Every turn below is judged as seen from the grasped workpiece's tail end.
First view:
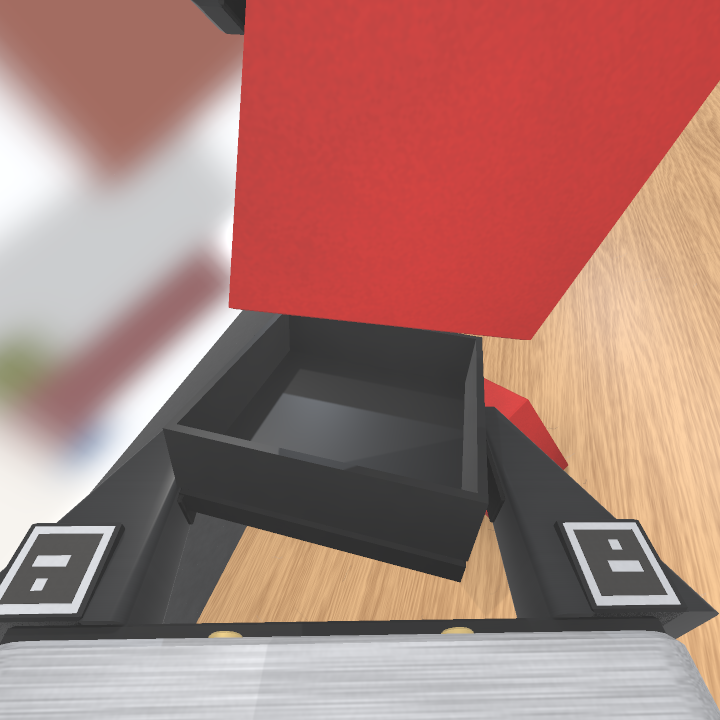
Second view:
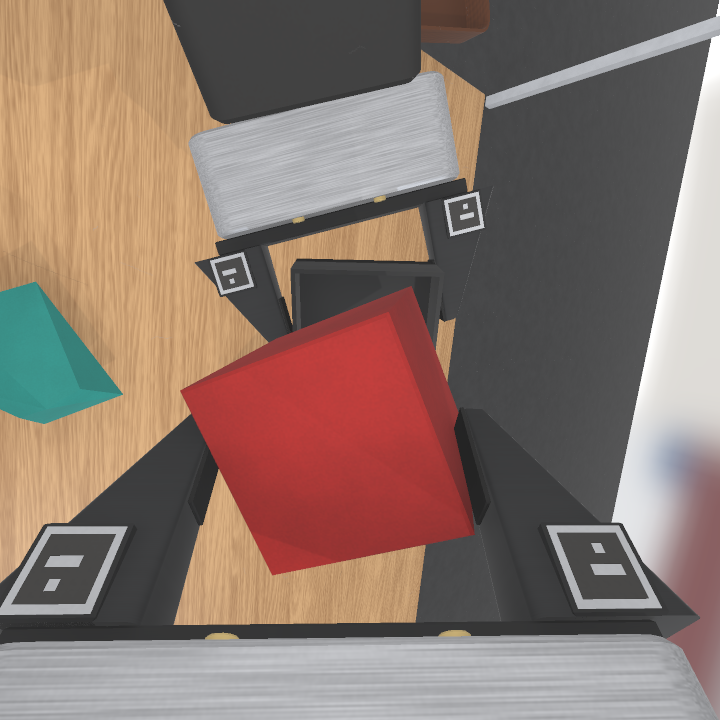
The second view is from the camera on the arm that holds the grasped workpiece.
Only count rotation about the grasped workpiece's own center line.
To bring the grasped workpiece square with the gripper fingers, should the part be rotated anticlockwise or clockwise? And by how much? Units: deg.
24° clockwise
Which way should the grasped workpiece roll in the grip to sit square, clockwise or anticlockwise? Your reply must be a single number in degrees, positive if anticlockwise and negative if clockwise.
-24
